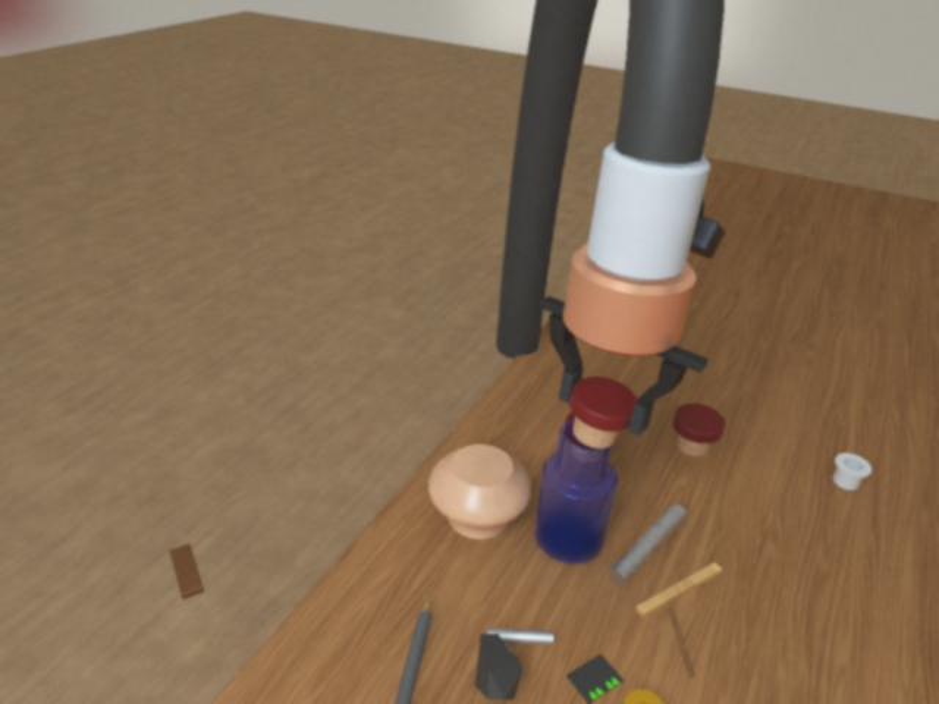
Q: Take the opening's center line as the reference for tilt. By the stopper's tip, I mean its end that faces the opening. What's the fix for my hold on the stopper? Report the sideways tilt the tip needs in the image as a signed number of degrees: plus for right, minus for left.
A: 6.0°

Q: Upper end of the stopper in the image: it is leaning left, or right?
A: right

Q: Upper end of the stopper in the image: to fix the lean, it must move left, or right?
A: left

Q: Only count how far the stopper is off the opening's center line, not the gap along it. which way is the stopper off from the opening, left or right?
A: right

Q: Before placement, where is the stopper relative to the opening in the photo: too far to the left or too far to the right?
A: It's too far to the right.

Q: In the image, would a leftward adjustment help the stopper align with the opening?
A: Yes

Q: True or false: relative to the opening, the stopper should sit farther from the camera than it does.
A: True

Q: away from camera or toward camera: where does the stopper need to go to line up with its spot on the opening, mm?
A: away from camera, 12 mm
